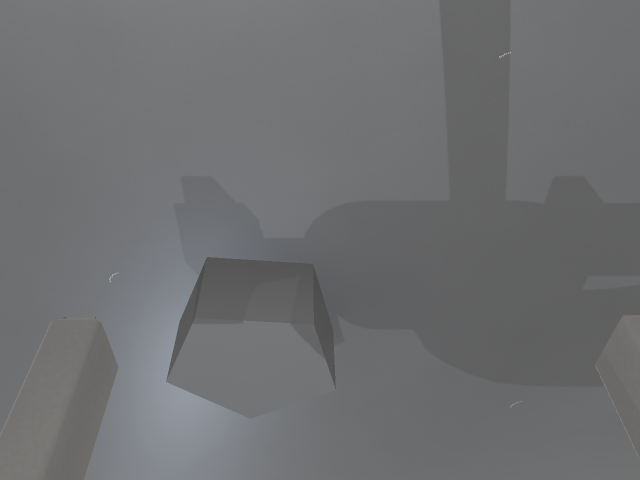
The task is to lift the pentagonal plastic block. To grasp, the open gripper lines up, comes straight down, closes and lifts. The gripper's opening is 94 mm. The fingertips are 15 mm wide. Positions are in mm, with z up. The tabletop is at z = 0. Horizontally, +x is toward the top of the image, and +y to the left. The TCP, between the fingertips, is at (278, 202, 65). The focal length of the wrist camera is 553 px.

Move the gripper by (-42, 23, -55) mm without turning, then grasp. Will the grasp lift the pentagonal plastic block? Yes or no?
Yes

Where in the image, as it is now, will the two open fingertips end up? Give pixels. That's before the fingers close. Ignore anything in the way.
(119, 284) and (418, 283)

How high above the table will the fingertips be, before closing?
10 mm

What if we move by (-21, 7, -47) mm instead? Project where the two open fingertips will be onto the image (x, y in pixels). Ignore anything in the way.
(152, 252) and (486, 251)
